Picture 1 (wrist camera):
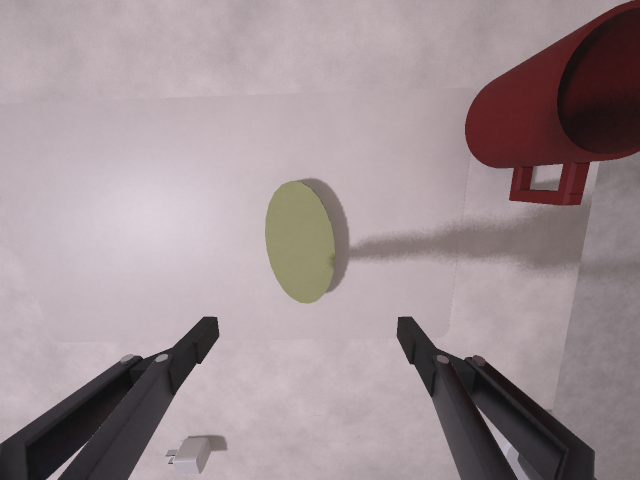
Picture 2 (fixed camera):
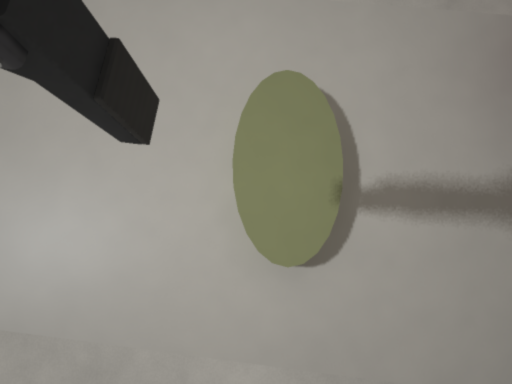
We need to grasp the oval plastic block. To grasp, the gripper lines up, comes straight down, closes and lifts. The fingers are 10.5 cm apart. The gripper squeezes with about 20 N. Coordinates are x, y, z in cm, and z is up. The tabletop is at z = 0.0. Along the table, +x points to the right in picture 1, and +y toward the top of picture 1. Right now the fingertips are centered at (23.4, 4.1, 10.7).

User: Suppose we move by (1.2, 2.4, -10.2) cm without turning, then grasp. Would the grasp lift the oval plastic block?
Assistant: No.

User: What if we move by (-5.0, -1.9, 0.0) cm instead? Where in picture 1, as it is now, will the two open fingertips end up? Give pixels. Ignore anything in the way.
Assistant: (140, 352) and (311, 353)

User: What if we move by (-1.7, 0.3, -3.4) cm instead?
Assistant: (215, 295) and (359, 294)

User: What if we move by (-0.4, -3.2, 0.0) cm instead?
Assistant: (218, 371) and (386, 371)

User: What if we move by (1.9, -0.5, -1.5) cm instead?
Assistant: (258, 318) and (418, 318)
